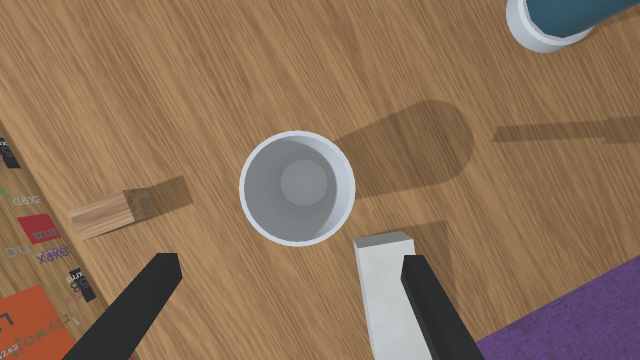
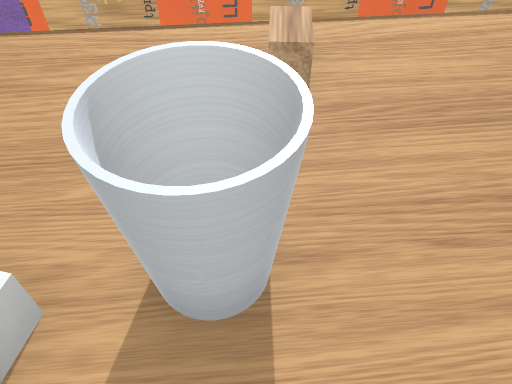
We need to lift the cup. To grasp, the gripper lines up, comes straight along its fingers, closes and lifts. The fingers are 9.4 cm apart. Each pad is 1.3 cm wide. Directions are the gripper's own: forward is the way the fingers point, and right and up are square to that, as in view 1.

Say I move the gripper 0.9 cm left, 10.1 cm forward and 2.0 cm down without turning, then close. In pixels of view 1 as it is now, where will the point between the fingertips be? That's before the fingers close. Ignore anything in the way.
[293, 200]

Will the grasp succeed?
Yes.

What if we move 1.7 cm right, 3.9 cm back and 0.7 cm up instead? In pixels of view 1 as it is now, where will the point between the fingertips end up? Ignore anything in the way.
[339, 339]

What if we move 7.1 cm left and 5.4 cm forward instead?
[184, 204]

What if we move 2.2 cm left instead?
[240, 264]

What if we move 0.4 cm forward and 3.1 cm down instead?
[294, 310]
